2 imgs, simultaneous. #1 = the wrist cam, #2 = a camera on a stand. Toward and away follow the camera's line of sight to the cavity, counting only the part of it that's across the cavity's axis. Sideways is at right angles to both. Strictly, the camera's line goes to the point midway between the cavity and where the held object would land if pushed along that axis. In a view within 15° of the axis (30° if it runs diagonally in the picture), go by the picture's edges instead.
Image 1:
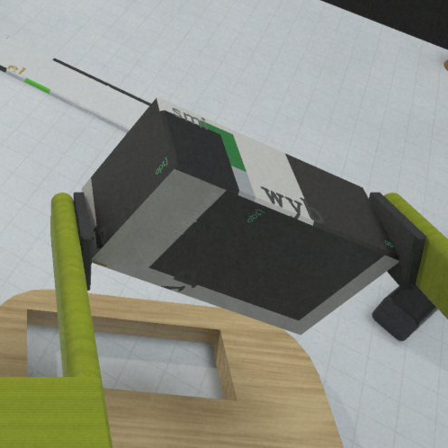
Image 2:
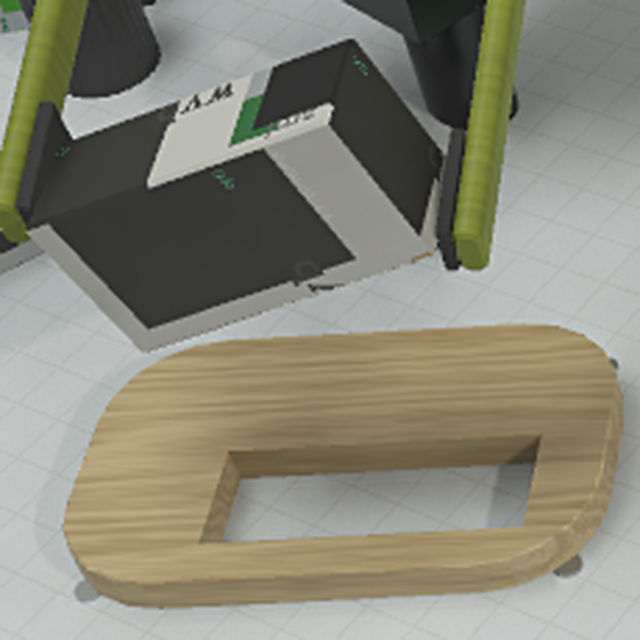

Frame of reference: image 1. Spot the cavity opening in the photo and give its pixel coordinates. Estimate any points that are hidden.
(129, 353)
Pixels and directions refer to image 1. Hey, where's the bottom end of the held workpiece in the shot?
(189, 263)
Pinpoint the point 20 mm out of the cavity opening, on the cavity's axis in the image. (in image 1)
(150, 311)
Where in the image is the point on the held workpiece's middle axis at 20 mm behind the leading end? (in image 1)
(247, 208)
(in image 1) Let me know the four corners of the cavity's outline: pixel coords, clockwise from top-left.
(27, 309), (220, 329), (237, 400), (27, 380)
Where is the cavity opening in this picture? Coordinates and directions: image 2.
(372, 488)
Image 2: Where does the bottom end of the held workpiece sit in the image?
(301, 263)
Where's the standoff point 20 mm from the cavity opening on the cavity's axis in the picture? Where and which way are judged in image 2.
(340, 408)
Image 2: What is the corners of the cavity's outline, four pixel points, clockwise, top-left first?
(228, 451), (541, 434), (522, 526), (198, 543)
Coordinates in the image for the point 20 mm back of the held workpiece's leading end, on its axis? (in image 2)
(227, 177)
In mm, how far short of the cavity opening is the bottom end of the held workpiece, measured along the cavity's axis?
47 mm
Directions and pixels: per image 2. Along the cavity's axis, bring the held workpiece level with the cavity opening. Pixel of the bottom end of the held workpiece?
(379, 462)
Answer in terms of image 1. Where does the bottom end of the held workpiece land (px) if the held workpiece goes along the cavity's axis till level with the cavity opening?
(132, 374)
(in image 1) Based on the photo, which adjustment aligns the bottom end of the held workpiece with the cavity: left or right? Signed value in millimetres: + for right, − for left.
-3
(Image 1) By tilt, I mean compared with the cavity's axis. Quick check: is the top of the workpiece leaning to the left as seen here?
No.
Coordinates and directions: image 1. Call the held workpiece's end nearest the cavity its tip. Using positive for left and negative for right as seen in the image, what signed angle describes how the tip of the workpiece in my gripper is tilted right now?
15°
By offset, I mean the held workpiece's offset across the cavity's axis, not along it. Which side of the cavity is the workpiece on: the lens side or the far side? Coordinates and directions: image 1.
the lens side
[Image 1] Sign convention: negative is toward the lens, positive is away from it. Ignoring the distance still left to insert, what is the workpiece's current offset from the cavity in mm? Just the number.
-5
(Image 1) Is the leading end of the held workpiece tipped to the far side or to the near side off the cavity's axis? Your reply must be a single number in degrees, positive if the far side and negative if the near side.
-10
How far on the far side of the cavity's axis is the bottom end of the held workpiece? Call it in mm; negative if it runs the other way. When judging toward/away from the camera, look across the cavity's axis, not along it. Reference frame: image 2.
6
